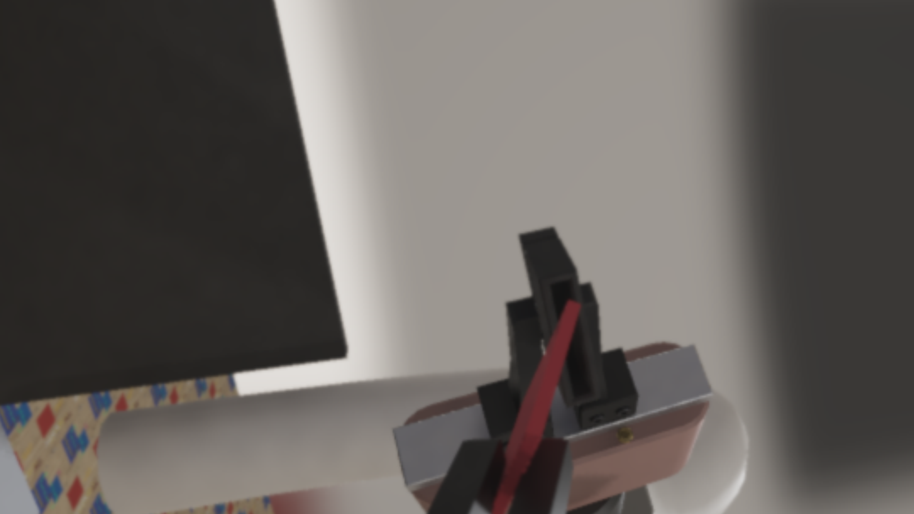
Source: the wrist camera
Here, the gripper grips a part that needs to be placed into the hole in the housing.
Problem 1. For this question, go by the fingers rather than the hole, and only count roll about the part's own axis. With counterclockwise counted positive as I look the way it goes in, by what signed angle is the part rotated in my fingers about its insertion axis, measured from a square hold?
-27.0°
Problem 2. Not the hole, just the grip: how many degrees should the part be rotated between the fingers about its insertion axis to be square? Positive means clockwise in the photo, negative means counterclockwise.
-27.0°
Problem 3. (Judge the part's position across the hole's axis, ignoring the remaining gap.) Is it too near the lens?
Yes
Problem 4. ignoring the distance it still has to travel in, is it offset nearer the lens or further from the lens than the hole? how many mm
nearer the lens, 5 mm
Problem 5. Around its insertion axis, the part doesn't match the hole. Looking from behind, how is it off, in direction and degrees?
Clockwise by 29.4°
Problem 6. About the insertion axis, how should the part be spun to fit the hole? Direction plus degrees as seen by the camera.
CCW 29.4°
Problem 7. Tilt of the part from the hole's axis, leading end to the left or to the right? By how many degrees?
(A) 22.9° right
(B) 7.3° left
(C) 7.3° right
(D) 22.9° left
A
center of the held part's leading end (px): (551, 353)
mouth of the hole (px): (572, 342)
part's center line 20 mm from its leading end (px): (529, 419)
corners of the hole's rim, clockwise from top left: (550, 285), (569, 280), (591, 394), (574, 399)
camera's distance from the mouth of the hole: 18.2 cm
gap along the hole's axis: 8 mm
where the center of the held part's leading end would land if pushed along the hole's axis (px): (543, 334)
